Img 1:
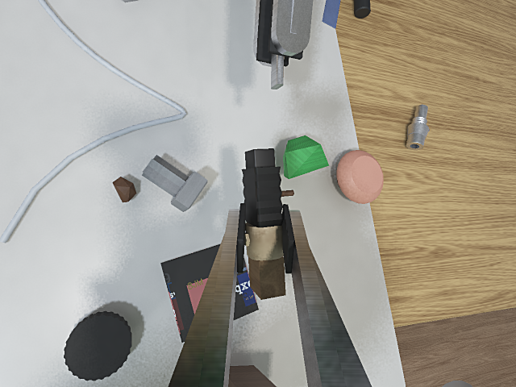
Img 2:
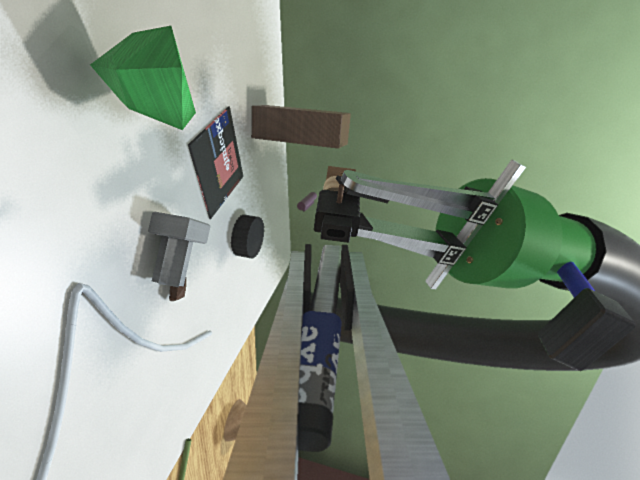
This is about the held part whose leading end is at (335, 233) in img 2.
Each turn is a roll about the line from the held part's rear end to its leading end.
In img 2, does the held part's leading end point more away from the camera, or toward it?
Toward

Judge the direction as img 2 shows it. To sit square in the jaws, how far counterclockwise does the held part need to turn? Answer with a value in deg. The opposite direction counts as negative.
-17
